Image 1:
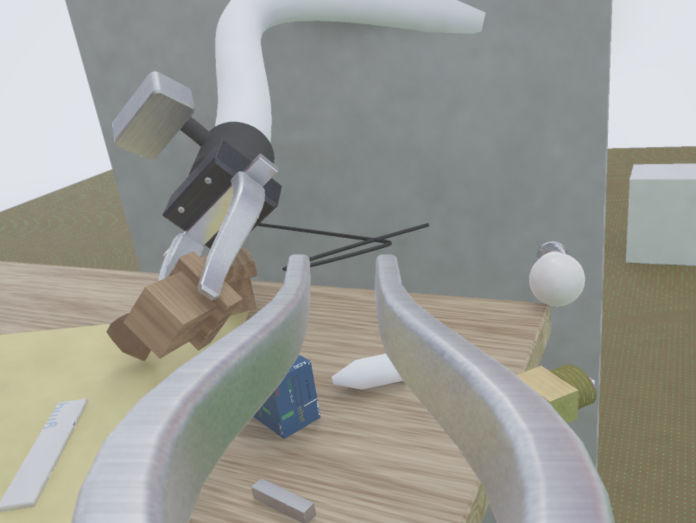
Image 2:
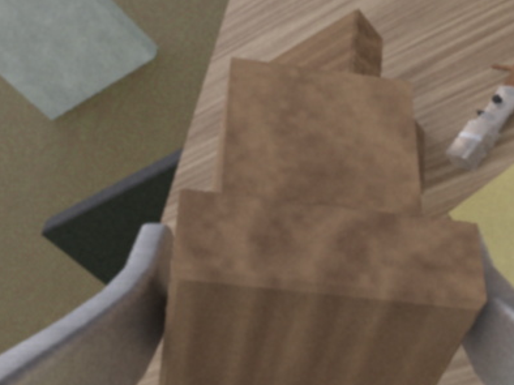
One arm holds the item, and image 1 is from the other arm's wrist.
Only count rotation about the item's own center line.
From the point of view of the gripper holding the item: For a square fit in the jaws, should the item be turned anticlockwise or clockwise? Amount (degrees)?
10 deg anticlockwise
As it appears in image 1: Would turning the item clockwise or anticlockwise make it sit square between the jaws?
Clockwise
